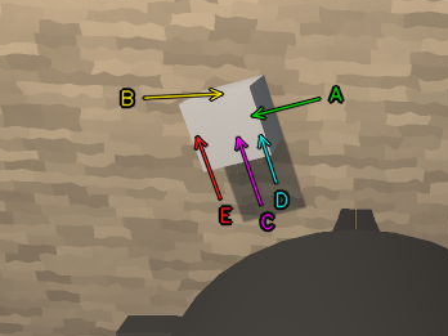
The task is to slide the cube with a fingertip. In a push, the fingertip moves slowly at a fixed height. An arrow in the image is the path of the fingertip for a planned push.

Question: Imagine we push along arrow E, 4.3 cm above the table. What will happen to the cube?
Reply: It slides, and turns clockwise by about 35° (seen from above).
